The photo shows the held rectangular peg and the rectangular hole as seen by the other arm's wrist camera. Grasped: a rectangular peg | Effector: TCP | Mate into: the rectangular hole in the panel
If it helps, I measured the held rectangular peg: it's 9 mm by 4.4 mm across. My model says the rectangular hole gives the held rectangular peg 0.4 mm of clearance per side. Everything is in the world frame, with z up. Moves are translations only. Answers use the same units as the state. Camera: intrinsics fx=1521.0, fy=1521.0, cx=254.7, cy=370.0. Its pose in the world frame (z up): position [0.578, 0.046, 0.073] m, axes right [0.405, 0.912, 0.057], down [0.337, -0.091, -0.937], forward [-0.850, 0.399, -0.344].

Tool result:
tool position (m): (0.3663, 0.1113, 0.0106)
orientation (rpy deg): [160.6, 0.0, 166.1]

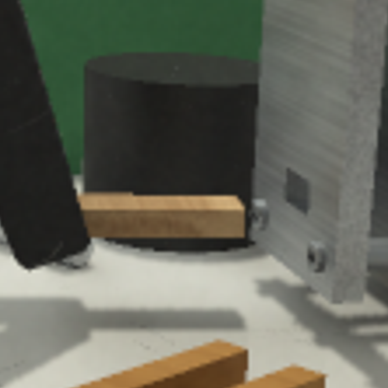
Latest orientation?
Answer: [160.6, 0.0, 166.1]

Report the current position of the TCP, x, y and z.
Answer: (0.3663, 0.1113, 0.0106)

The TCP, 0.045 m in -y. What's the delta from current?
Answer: (0.0000, -0.0450, 0.0000)
